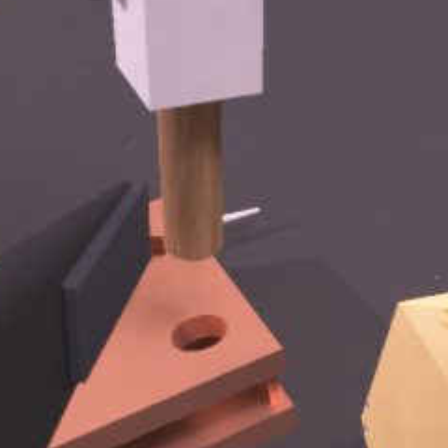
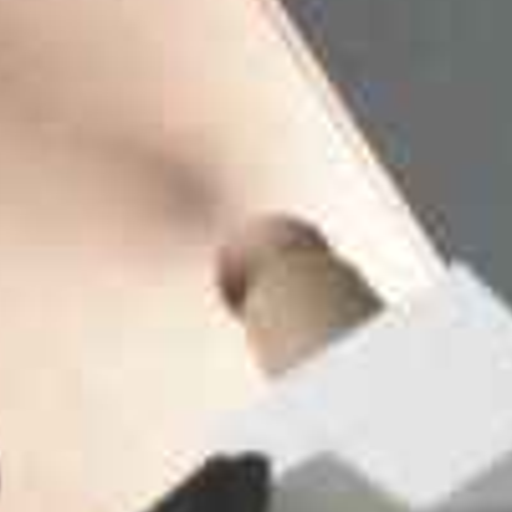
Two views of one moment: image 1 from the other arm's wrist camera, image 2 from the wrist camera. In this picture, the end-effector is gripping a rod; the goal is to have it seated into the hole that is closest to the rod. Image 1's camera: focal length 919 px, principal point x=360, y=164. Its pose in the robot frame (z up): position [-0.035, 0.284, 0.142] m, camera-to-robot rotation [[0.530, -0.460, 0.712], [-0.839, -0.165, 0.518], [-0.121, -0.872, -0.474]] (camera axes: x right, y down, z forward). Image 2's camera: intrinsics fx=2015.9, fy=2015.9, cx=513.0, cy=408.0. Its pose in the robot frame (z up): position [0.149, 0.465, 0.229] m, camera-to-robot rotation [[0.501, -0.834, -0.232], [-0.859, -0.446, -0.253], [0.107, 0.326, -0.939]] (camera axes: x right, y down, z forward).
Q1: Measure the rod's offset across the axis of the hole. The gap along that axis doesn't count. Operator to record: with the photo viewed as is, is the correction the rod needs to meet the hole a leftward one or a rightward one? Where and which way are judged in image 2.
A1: Leftward
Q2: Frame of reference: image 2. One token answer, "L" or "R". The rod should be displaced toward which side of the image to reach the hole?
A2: L
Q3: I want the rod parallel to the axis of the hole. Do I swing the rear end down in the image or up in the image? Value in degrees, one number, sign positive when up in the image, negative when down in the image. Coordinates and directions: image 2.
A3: 0
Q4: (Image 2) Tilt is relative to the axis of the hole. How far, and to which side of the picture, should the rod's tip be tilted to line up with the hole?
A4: 10° to the right
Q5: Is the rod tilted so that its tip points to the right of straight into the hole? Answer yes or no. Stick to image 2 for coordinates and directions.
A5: no
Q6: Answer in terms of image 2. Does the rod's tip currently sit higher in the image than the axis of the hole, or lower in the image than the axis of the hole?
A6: Higher
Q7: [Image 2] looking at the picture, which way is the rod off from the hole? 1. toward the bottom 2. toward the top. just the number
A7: 2
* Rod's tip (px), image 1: x=194, y=247
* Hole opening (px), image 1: x=199, y=332
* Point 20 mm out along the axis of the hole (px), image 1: x=182, y=269
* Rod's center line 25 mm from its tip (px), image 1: x=191, y=158
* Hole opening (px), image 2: x=277, y=274
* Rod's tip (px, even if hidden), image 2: x=308, y=313
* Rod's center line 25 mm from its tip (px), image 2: x=358, y=385
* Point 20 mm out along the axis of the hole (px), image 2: x=276, y=322
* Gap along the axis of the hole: 24.8 mm
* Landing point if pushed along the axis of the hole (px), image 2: x=305, y=254
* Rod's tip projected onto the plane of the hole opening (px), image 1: x=213, y=326
